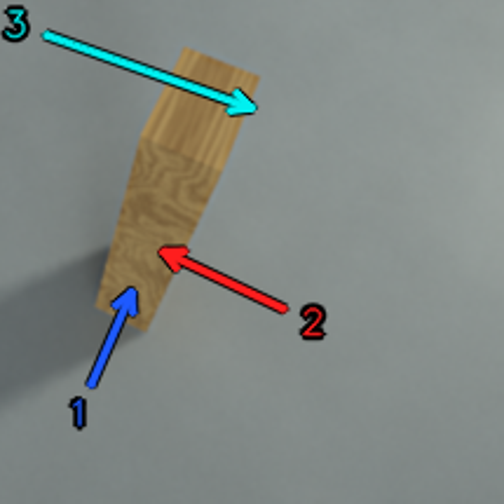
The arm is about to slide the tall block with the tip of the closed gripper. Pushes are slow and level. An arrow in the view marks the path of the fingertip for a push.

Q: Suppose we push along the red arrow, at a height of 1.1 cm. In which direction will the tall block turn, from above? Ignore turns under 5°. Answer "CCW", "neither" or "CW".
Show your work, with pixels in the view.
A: The push goes from (283, 308) to (163, 251).
In the view, it goes mostly left.
The center of mass is at (162, 213). Projected to the push's height, it's at (139, 273).
The push's line passes above the center of mass.
Pushing left, above the center of mass, turns it counterclockwise.
Answer: CCW
